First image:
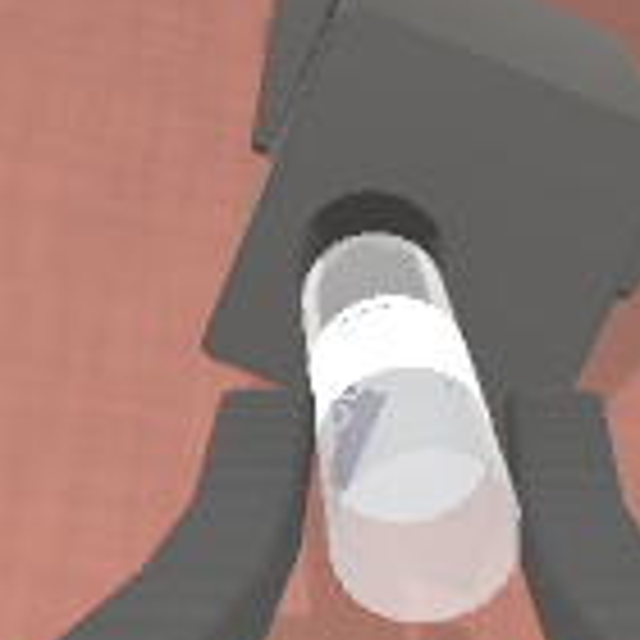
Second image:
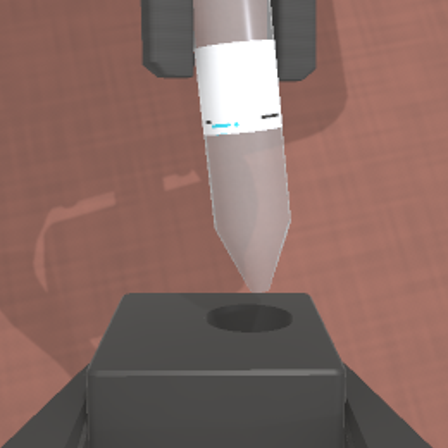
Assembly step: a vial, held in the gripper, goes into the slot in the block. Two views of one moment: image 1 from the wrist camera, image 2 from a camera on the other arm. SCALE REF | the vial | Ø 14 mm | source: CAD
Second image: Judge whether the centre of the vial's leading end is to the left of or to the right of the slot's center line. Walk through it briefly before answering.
Tip at (259, 289), slot at (249, 317)
Gap along the axis ≈ 6.1 mm
Pushed straight in, it lands at (259, 321)
Its miss has a component of 10.0 px to the right
Scale that way ≈ 5.3 px/mm
Offset = 10.0 / 5.3 = 1.9 mm
Final answer: Right
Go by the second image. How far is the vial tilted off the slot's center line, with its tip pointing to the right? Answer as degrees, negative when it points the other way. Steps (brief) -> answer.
Tip at (259, 289)
50 mm back along its center line: (230, 12)
If it were straight, that would be at (262, 10)
The difference has a component of 32.0 px to the left
At about 5.78 px/mm, that's 32.0 / 5.78 = 5.5 mm
Its back end leans asin(5.5 / 50) = 6° that way, so its tip points to the right
Final answer: 6
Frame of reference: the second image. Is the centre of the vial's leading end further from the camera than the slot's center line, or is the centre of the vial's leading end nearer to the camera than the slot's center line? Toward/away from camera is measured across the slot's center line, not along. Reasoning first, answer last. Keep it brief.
The second image: tip at (259, 289), slot at (249, 317)
The first image: tip at (363, 256), slot at (371, 265)
Let g be the gap along the axis, d the offset away from the second image's camera, and s the offset to the right in the second image
s ≈ 1.9 mm
In the second image it looks 5.1 mm out along the axis: 0.95 g + 0.31 d = 5.1
In the first image it looks -0.9 mm out along the axis: 0.32 g + 0.89 d - 0.34 s = -0.9
Solving: g = 6.2 mm, d = -2.5 mm
Final answer: Nearer
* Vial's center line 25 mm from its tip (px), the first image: (384, 349)
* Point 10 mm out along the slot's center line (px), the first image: (369, 295)
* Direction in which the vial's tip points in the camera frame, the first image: [-0.12, -0.31, 0.94]
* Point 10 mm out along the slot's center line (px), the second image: (249, 266)
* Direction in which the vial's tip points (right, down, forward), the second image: [0.11, 0.98, 0.18]
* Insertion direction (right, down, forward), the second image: [-0.01, 0.99, 0.17]
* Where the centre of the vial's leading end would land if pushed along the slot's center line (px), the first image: (365, 239)
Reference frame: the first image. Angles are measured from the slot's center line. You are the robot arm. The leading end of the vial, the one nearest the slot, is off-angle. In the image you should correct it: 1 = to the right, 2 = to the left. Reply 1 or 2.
1
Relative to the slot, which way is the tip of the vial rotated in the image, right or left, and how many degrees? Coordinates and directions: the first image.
Left, 6 degrees
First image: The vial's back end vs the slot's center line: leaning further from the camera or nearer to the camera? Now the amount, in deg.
1 deg further
